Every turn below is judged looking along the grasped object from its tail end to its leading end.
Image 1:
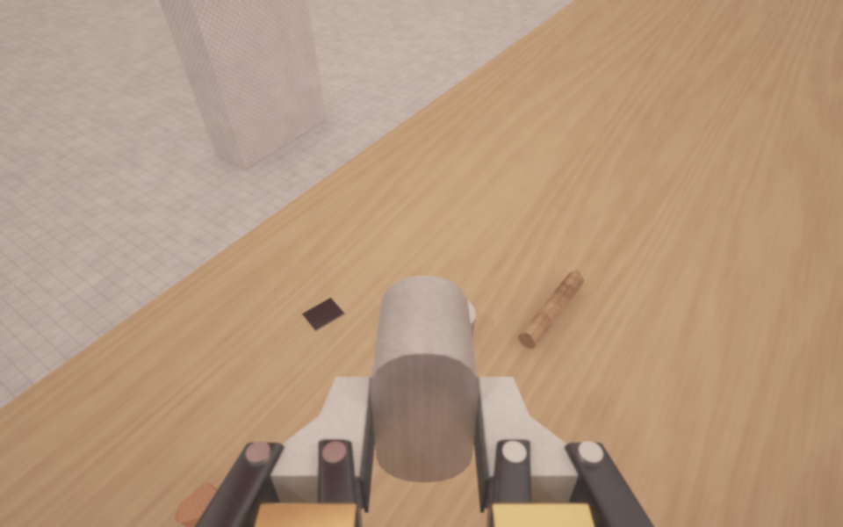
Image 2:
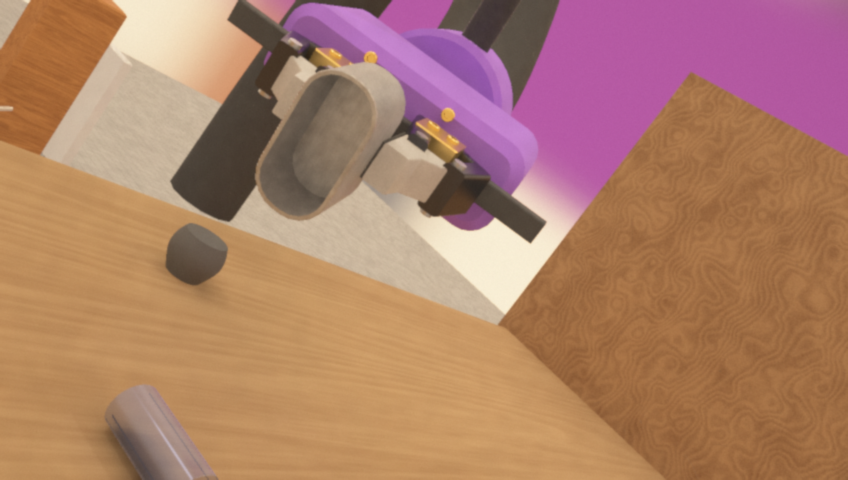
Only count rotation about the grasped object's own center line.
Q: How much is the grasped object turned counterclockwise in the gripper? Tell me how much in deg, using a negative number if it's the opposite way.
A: 0
